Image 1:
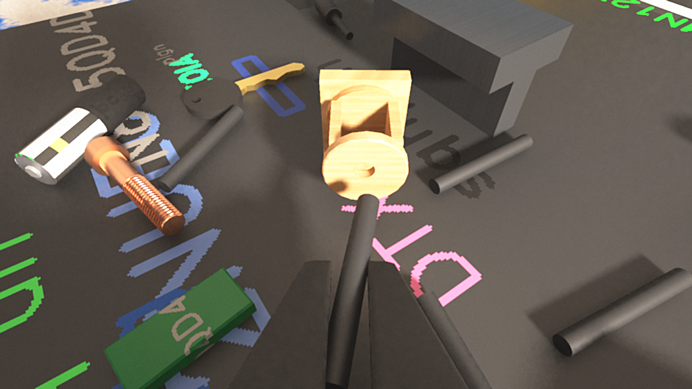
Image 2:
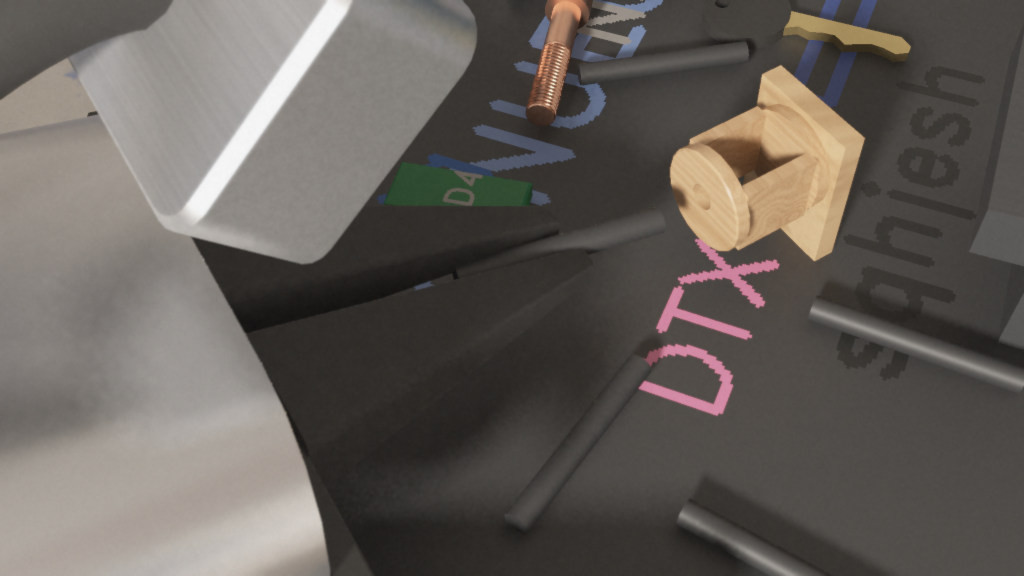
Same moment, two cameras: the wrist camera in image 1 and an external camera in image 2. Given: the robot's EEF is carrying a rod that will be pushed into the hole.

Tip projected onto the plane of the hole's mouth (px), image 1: [367, 168]
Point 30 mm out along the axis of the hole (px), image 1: [366, 266]
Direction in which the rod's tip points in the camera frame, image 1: [0.18, -0.70, 0.69]
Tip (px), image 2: [659, 220]
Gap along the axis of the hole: 11.8 mm
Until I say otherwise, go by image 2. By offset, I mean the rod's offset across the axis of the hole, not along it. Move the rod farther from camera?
Yes
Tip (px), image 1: [368, 201]
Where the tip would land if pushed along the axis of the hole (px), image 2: [704, 197]
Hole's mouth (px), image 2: [701, 196]
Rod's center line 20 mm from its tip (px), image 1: [355, 267]
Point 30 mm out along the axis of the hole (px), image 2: [584, 256]
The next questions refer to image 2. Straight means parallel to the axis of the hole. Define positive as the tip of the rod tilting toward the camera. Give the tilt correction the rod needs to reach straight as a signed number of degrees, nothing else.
-2
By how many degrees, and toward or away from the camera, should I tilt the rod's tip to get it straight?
2 degrees, away from the camera.
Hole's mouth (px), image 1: [364, 170]
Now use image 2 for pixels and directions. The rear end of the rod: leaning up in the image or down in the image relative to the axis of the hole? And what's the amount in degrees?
10 deg up
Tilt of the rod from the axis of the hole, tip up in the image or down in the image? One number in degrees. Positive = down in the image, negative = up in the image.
10
